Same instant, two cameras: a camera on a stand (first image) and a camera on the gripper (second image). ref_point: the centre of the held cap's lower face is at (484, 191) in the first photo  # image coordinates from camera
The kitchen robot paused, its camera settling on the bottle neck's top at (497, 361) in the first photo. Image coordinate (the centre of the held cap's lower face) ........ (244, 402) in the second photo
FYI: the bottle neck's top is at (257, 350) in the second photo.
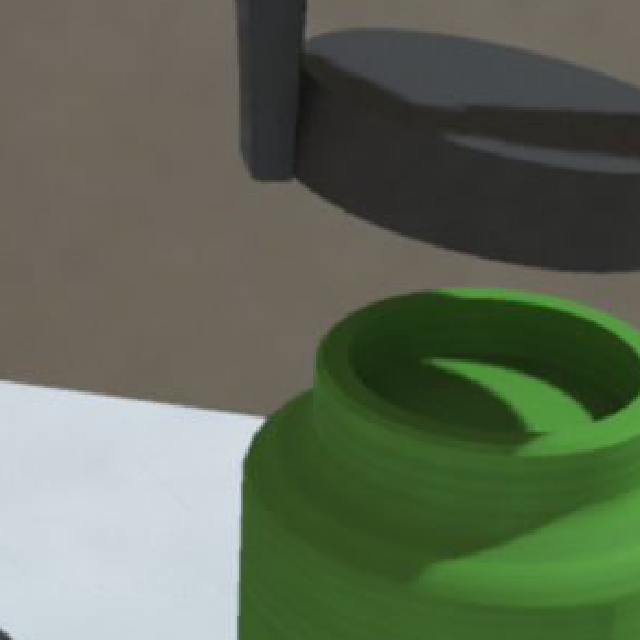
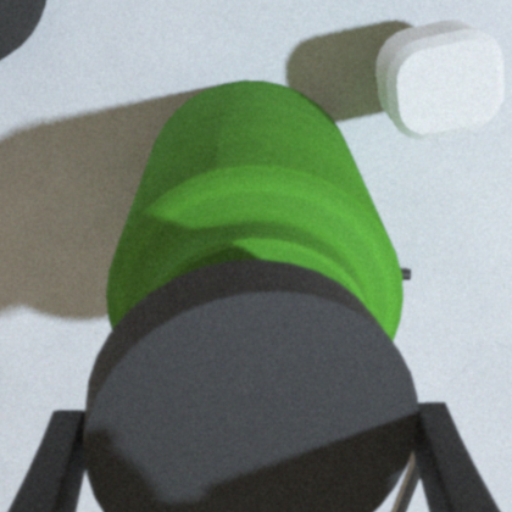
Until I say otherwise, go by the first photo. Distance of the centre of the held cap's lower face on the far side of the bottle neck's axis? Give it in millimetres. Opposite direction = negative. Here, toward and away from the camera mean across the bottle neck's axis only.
+2.3

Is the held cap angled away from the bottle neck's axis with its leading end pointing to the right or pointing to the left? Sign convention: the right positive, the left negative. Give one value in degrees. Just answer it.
-8

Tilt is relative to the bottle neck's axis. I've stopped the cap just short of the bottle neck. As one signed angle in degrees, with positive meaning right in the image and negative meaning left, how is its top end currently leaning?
8°

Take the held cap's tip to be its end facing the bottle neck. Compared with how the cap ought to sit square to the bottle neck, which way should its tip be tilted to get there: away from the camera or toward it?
Away from the camera

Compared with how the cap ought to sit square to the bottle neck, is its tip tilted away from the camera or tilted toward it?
Toward it

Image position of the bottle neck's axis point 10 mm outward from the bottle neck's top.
(503, 297)

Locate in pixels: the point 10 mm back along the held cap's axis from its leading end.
(501, 122)

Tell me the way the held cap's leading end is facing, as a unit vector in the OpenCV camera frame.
[-0.21, 0.88, 0.42]

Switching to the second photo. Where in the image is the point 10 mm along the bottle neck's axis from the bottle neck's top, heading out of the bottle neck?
(258, 375)

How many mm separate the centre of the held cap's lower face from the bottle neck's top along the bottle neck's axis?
24.5 mm

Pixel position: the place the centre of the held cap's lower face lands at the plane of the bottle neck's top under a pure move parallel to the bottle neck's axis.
(243, 336)

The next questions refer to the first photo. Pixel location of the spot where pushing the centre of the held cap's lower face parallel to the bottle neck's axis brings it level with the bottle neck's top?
(470, 351)
